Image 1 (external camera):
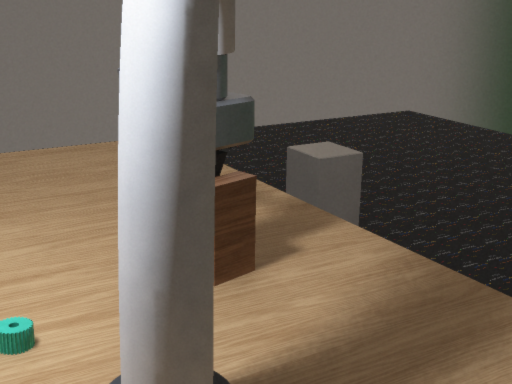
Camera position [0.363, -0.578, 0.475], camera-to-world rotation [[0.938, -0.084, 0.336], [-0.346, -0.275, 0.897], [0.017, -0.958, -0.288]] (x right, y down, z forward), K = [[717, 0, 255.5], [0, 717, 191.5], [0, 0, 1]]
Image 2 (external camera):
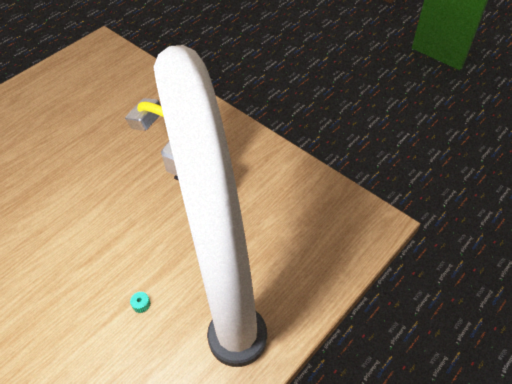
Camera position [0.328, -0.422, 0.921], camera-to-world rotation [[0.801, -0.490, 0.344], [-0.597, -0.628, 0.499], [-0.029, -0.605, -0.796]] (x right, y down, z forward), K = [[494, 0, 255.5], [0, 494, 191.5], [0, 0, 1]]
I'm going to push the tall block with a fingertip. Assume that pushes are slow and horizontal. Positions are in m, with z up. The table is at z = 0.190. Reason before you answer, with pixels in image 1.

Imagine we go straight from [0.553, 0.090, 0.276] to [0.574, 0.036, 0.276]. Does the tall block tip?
Center of mass: [226, 227]
Path: [200, 182] to [238, 195]
The push is 0.086 m up, and the edge of the base is 0.012 m past the center of mass.
Tipping takes table friction over about 0.1, and most tables have more.
Answer: Yes.
